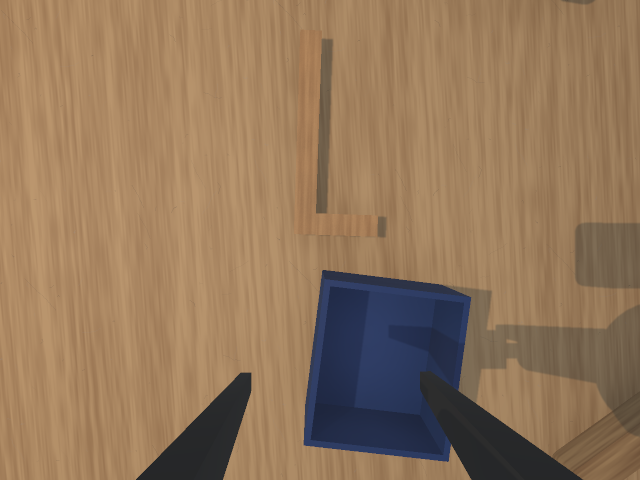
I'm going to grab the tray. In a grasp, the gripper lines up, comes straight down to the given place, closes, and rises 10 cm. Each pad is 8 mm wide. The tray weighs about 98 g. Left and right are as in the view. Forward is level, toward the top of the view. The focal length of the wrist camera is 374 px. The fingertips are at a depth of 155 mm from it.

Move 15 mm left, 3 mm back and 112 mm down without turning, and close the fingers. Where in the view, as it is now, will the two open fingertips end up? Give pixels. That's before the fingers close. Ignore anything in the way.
(256, 321) and (354, 320)

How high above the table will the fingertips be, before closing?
22 mm

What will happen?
It's held firmly, and lifts cleanly.

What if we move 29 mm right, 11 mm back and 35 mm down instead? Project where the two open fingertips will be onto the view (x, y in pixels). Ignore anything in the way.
(320, 373) and (456, 372)

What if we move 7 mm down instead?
(254, 374) and (415, 373)

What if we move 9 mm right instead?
(274, 380) and (441, 379)

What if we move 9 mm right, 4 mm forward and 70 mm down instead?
(285, 326) and (401, 326)

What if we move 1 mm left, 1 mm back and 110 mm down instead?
(275, 320) and (374, 319)

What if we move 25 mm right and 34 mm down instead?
(312, 353) and (449, 352)

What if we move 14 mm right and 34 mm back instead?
(284, 460) and (451, 458)
